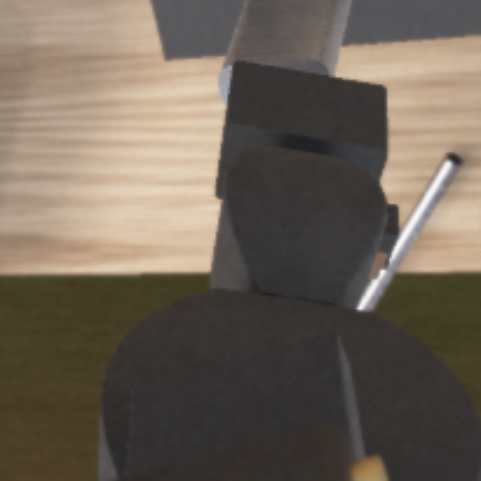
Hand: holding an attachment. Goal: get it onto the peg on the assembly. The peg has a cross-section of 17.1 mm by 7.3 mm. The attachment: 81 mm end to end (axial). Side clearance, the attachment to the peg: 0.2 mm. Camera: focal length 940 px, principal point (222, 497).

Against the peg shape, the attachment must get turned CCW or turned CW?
CCW
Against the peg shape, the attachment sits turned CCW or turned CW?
CW
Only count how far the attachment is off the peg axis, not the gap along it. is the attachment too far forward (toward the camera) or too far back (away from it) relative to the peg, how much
too far forward, 1.6 mm
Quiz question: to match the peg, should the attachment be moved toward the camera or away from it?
Away from it
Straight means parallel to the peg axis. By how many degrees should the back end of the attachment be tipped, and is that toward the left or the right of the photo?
6°, toward the left.
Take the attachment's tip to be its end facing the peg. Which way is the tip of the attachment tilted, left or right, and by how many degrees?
Left, 6 degrees
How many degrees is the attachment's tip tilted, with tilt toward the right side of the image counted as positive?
-6°
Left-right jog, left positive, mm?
5.0 mm
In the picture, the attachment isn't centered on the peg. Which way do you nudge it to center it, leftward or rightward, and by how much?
Leftward, 5.0 mm
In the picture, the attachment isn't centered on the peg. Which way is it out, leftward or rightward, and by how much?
Rightward, 5.0 mm
